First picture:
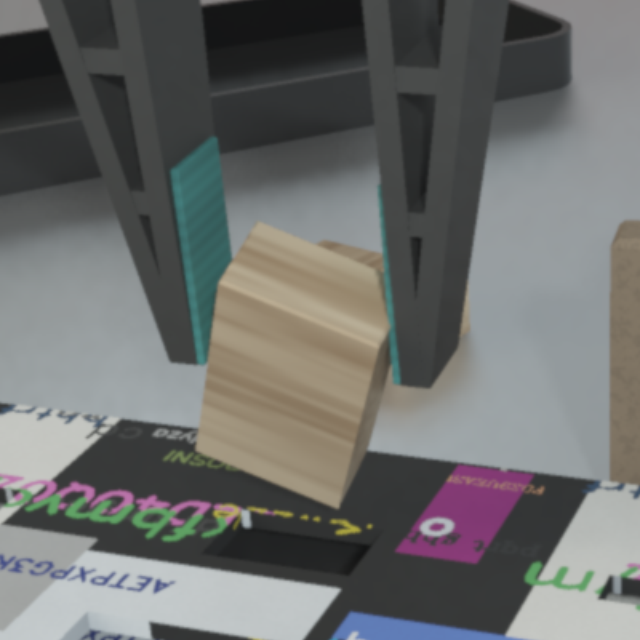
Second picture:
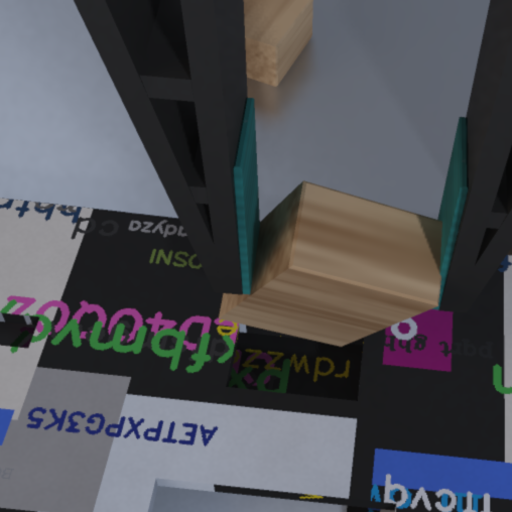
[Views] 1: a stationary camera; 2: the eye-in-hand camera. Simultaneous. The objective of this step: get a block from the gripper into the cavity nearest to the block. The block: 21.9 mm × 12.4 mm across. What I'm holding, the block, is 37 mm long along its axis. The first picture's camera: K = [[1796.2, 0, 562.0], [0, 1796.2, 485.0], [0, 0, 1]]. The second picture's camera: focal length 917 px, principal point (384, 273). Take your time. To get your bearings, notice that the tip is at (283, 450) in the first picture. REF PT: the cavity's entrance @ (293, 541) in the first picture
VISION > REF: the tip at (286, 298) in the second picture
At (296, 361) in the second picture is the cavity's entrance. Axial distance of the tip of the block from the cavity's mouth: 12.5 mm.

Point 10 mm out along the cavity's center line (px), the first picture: (287, 481)
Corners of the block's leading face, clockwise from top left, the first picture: (230, 391), (368, 447), (337, 510), (195, 452)
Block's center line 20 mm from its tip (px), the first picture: (300, 364)
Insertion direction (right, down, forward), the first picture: [0.01, 0.88, 0.48]
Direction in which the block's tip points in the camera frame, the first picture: [-0.24, 0.57, 0.79]
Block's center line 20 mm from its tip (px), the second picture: (327, 272)
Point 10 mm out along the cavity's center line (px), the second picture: (297, 330)
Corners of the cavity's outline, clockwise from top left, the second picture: (239, 322), (364, 336), (357, 401), (225, 386)
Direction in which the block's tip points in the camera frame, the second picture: [-0.41, 0.22, 0.89]
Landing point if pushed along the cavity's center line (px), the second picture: (286, 338)
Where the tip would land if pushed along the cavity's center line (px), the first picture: (290, 524)

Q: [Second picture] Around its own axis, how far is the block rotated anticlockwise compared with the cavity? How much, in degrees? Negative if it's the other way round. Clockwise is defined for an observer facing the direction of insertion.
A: 2

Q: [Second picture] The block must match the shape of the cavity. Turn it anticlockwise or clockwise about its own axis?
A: Clockwise

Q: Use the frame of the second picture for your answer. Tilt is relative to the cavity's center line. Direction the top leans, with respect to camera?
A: Toward the camera.

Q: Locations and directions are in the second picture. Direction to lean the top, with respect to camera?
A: Away from the camera.

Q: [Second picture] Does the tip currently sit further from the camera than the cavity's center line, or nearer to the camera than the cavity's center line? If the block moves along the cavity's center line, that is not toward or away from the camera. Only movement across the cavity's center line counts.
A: Further

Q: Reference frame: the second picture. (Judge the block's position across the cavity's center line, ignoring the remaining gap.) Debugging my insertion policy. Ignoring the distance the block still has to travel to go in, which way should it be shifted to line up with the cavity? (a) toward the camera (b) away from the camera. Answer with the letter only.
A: a

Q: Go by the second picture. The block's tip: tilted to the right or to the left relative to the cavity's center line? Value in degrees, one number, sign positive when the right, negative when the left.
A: -18

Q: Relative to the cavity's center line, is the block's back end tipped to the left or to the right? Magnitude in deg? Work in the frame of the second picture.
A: 18 deg right
